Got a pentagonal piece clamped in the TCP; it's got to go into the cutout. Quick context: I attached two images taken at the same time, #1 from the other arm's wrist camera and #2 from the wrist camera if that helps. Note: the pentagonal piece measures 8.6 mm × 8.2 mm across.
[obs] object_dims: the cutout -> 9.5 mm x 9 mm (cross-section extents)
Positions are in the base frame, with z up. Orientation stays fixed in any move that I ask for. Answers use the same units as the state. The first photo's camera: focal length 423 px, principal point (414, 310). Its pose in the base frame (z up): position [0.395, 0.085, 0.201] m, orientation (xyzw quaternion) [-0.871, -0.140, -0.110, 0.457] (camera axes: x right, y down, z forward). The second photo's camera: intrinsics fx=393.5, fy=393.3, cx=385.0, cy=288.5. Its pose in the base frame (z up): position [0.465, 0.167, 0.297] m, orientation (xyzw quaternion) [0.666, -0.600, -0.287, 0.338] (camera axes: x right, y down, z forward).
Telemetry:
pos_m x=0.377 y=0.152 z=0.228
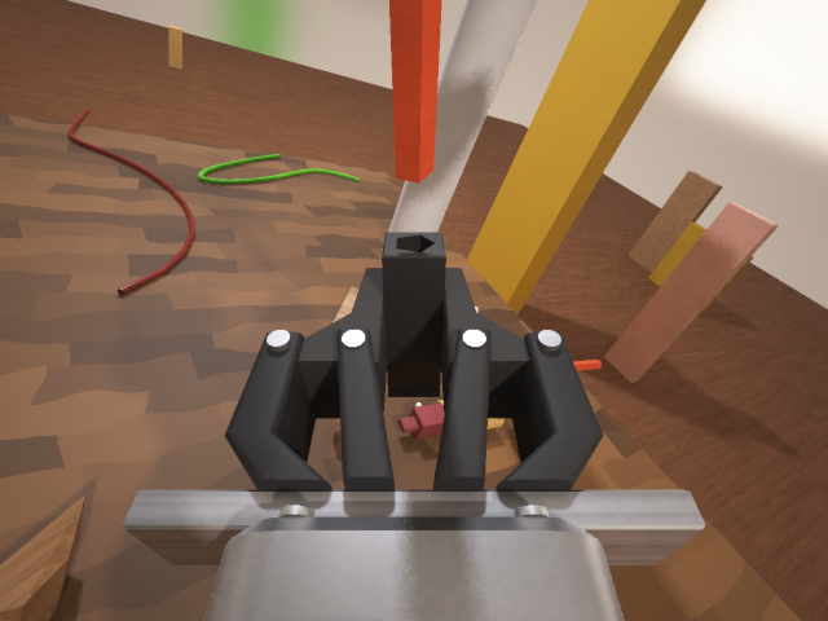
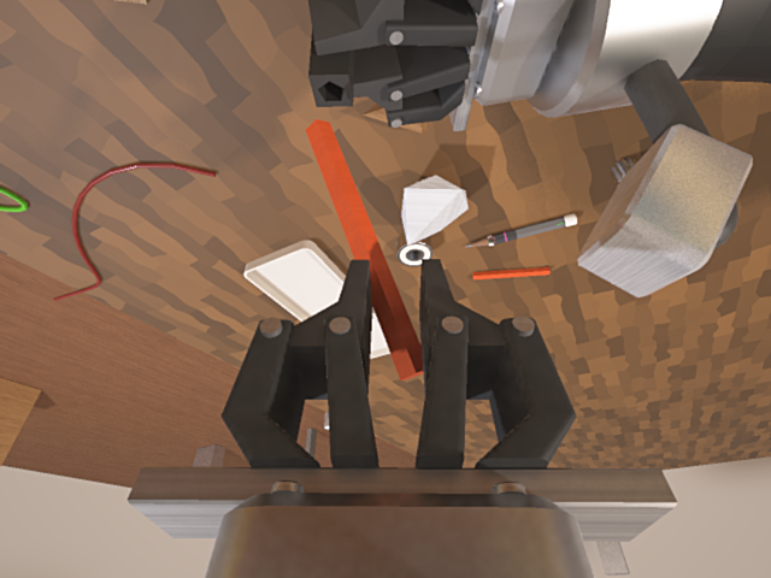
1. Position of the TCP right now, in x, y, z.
x=0.377 y=0.152 z=0.228

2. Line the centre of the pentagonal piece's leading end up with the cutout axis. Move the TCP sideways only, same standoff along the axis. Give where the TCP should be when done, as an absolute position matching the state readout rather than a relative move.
x=0.378 y=0.148 z=0.228
